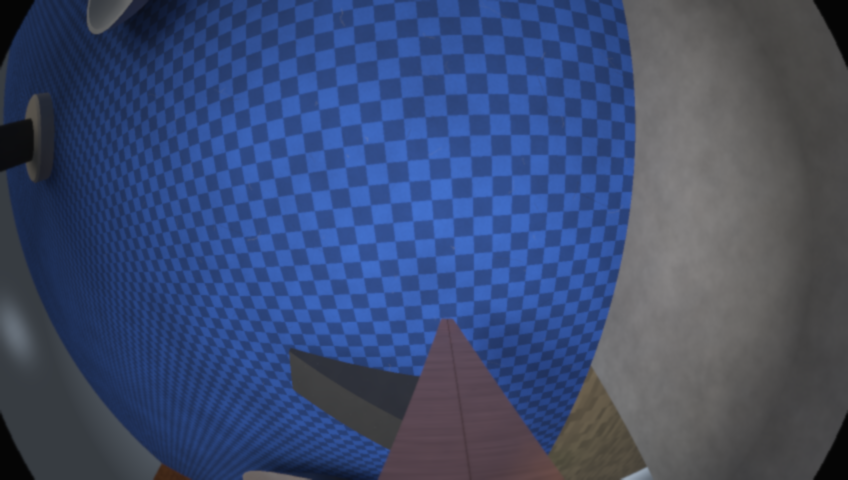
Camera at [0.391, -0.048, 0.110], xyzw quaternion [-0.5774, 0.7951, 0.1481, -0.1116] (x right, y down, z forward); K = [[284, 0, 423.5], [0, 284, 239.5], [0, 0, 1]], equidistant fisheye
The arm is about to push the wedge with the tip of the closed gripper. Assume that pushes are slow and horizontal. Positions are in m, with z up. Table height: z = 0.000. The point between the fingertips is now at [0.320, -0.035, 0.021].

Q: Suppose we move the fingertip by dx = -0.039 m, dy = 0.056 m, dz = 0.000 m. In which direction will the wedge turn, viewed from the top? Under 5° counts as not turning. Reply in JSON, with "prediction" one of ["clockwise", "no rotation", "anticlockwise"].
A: {"prediction": "anticlockwise"}
